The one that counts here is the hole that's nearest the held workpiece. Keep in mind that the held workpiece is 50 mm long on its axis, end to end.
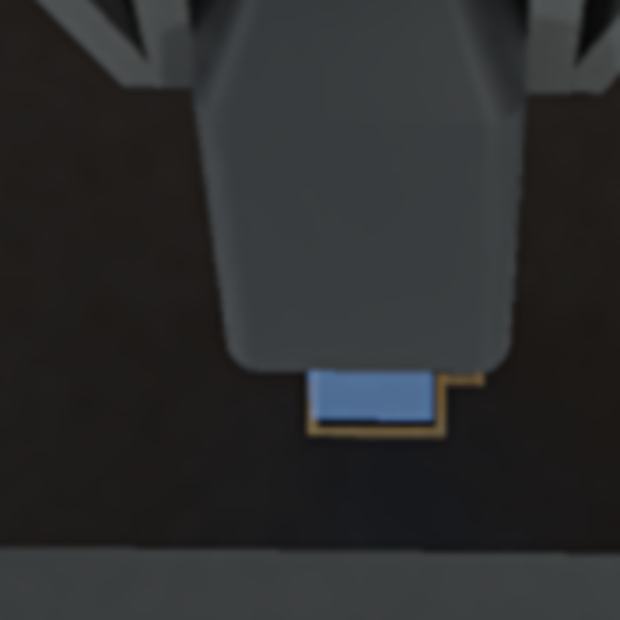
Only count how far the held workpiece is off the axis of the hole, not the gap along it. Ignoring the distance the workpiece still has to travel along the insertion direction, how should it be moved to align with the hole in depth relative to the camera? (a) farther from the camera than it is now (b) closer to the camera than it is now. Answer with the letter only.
a
